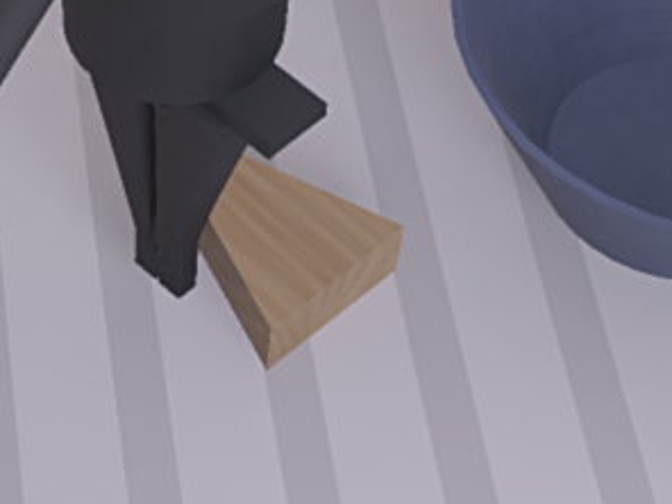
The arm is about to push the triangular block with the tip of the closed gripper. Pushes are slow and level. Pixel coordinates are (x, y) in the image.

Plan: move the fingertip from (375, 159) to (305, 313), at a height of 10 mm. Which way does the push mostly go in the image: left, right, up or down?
down

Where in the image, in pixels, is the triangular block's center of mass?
(270, 241)

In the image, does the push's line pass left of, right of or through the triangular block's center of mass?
Right of it

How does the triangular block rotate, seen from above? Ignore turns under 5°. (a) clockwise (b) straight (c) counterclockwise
a
